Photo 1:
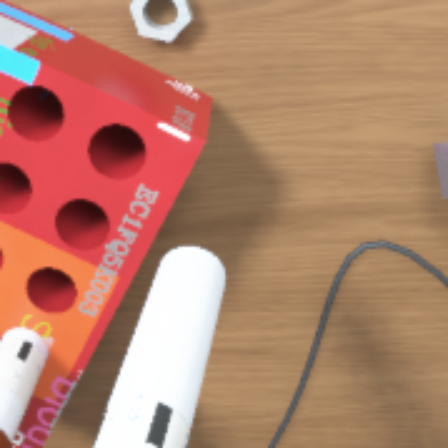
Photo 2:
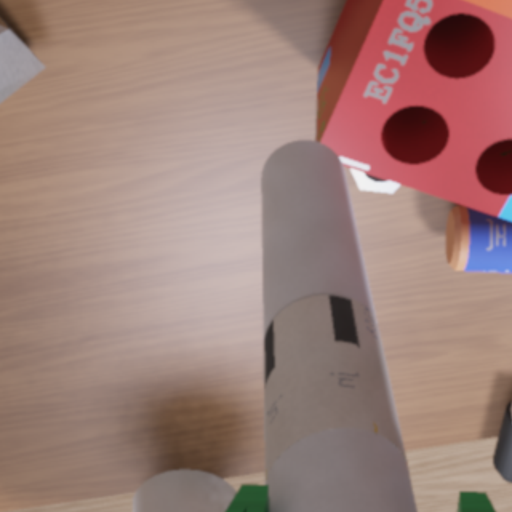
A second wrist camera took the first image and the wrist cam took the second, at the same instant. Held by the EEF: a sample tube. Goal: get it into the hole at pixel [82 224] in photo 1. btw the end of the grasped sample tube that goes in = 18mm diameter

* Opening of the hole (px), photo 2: (459,46)
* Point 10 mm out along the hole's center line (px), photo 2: (464,63)
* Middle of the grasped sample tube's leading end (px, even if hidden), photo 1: (192,273)
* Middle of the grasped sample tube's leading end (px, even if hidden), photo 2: (303,176)
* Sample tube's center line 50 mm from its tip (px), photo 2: (318,312)
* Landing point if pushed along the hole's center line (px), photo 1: (202,209)

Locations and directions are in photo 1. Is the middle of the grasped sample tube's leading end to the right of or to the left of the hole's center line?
Right

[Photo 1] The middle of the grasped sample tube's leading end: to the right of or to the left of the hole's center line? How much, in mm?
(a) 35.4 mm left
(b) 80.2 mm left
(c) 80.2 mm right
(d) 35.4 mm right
d
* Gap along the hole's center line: 44.4 mm

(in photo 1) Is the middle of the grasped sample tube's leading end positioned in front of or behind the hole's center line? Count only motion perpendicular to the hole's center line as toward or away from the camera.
In front

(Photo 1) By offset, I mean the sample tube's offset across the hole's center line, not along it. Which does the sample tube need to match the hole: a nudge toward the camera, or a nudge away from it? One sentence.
It needs a nudge away from the camera.
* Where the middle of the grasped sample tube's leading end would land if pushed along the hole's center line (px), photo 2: (308,82)

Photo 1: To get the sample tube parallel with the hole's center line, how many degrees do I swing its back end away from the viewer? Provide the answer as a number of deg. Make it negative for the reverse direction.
-7

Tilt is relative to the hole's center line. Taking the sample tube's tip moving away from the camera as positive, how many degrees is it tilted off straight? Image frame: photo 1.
-7°
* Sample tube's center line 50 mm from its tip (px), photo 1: (154,402)
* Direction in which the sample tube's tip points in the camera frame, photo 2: [-0.13, -0.36, 0.92]

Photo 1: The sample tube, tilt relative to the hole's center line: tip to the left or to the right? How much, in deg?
Right, 3°

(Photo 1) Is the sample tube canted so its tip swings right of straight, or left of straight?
Right
